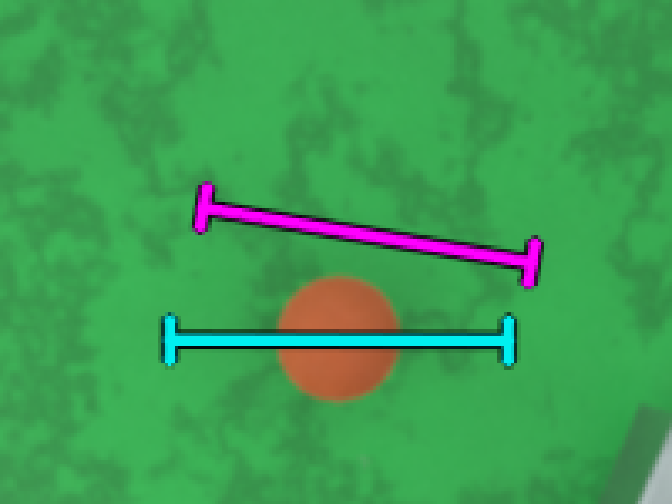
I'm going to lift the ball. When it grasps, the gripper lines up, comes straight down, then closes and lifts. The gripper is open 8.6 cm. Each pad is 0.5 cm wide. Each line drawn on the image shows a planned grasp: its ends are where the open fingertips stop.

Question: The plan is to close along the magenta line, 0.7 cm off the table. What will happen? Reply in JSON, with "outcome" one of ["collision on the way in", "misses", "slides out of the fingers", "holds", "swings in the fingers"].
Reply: {"outcome": "misses"}
